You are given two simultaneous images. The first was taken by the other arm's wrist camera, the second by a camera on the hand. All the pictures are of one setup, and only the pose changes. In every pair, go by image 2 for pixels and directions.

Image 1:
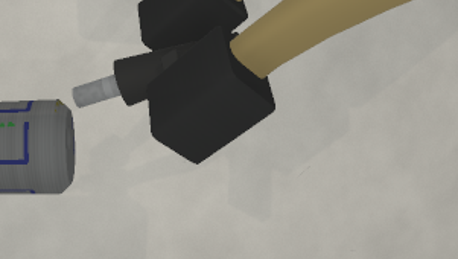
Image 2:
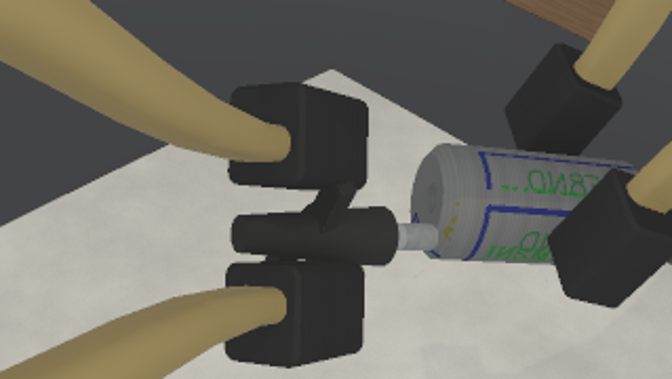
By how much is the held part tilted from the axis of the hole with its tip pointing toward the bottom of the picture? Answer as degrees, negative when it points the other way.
-1
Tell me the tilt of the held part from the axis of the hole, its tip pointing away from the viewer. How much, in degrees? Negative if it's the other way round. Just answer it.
19
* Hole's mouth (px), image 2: (432, 197)

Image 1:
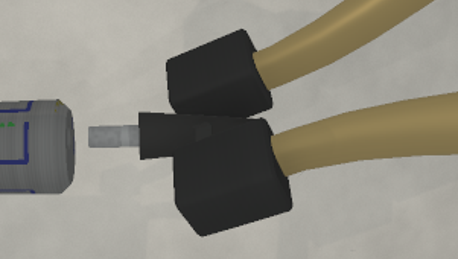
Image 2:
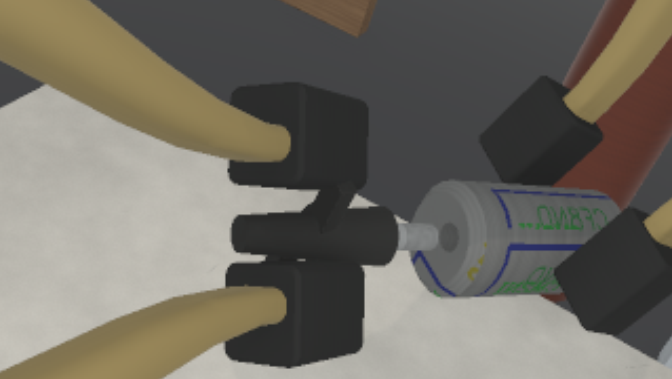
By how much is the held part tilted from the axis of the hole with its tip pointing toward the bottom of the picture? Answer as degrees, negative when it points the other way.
0
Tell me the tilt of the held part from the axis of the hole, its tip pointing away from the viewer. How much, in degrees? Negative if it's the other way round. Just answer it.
0
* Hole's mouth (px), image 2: (449, 237)
